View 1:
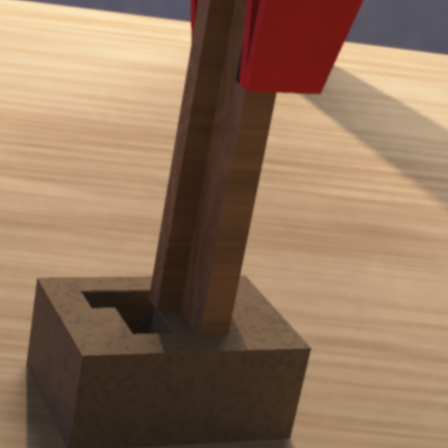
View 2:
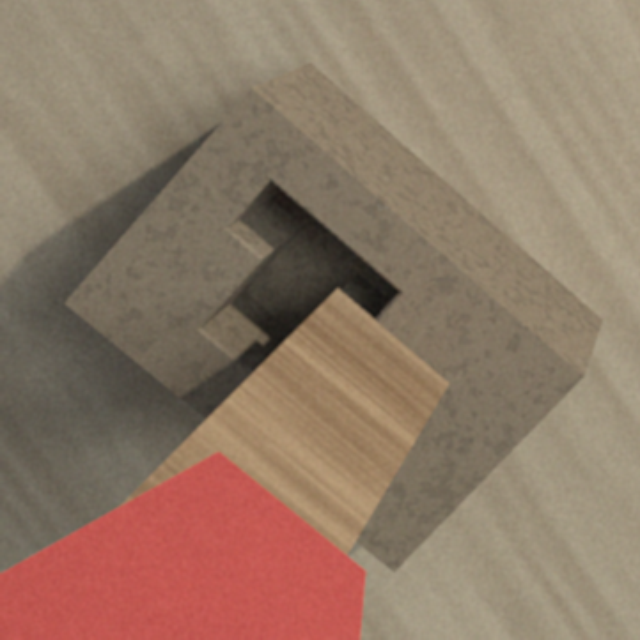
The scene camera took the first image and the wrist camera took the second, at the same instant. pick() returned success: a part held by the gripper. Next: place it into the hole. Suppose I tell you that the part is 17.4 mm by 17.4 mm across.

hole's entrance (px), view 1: (138, 311)
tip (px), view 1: (199, 316)
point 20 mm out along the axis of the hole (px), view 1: (152, 226)
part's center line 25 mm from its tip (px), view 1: (218, 210)
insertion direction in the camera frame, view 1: [-0.14, 0.90, 0.41]
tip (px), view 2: (347, 386)
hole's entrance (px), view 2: (282, 296)
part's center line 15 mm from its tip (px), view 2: (310, 433)
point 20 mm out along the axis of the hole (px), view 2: (221, 350)
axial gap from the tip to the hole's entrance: 0.2 mm
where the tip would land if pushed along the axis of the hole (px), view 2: (347, 385)
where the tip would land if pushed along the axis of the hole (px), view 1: (199, 317)
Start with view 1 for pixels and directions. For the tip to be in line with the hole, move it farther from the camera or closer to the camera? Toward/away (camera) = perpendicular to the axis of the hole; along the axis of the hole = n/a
closer
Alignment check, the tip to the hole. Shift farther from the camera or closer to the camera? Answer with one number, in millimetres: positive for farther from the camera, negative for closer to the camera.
-2.4
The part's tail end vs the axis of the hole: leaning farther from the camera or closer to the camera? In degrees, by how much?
0°
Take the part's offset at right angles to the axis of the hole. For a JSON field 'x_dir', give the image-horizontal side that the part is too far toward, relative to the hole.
right
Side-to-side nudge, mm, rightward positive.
-13.2 mm
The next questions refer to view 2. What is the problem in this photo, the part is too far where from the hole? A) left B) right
B
